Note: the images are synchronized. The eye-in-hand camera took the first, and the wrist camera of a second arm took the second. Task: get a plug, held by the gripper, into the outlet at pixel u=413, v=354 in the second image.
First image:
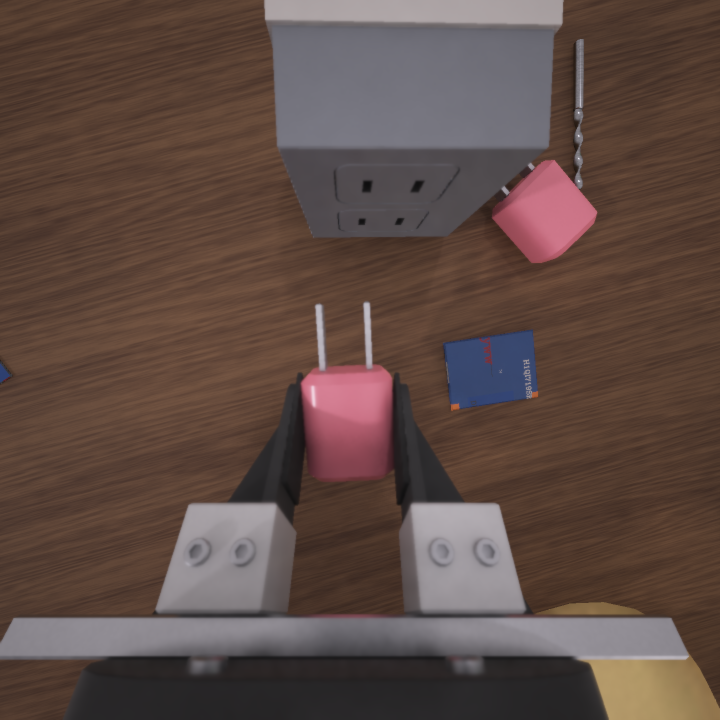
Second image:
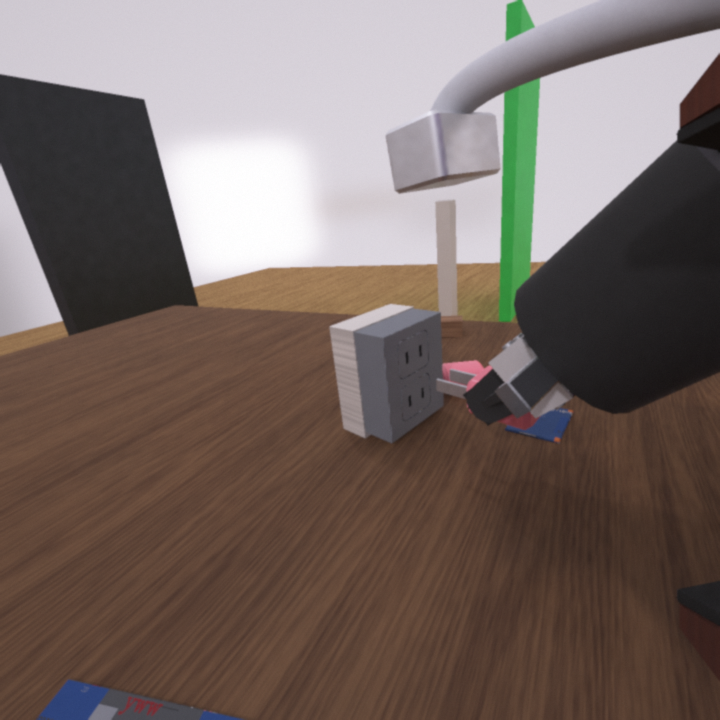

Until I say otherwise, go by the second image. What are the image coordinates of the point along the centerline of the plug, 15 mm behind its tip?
(470, 386)
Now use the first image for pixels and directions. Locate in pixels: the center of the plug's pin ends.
(343, 303)
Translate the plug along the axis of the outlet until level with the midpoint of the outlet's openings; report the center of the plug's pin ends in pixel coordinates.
(340, 193)
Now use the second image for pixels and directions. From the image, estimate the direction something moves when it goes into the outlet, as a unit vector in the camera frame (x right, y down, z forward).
[-0.72, -0.18, 0.67]
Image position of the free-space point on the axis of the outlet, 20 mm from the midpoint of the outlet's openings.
(443, 360)
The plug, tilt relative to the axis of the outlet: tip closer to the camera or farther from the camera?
Closer
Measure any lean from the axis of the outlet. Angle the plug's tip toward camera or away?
away
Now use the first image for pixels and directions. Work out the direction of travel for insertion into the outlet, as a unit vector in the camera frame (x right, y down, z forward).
[-0.02, -0.99, -0.11]
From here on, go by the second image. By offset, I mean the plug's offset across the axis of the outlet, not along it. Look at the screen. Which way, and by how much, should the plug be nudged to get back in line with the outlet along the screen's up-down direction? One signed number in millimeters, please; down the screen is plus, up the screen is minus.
-9.4 mm
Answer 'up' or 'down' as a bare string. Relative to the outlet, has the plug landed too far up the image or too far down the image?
down
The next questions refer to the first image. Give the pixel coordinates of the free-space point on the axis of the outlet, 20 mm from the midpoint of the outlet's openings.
(392, 268)
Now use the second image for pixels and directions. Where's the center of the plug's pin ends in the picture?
(443, 379)
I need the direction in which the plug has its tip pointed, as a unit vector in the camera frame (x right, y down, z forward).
[-0.74, -0.19, 0.65]
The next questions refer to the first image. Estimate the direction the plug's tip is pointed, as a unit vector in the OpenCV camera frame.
[-0.05, -0.99, -0.13]
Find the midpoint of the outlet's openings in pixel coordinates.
(392, 186)
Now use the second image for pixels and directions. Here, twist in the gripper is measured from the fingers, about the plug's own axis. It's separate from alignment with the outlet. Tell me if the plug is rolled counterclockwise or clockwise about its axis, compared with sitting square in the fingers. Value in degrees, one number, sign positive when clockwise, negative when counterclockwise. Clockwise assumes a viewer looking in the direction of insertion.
0
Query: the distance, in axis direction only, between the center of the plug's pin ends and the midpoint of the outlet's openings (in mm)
28.5 mm
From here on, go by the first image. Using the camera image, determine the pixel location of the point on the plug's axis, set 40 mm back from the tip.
(350, 443)
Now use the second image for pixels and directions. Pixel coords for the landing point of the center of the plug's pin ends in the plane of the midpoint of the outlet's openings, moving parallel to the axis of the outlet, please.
(400, 368)
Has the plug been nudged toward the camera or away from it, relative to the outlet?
Toward it
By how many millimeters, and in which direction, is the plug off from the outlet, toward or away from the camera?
9.9 mm toward the camera
